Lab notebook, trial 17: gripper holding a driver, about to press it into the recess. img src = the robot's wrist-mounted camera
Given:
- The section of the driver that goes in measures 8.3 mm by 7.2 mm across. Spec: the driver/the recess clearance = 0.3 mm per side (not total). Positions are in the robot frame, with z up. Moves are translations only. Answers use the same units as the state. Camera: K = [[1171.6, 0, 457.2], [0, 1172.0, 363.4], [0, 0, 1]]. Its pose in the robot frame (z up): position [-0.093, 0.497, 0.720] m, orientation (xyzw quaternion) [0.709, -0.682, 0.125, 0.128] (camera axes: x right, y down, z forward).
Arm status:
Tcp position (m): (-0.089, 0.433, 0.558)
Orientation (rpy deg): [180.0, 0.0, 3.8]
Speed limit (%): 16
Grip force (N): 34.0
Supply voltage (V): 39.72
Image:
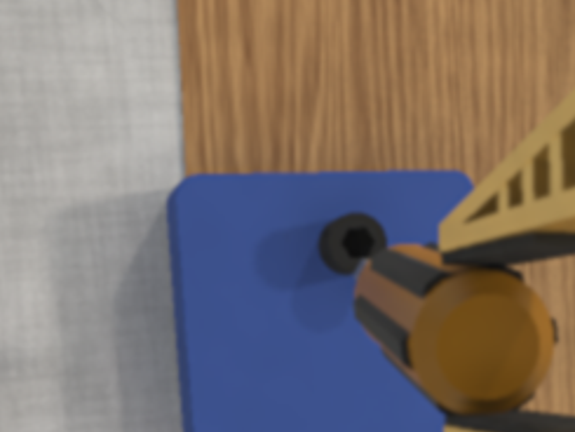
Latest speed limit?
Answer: 16%
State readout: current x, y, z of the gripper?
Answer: (-0.089, 0.433, 0.558)
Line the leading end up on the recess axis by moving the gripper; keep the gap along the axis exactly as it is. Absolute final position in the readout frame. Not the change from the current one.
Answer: (-0.079, 0.430, 0.558)
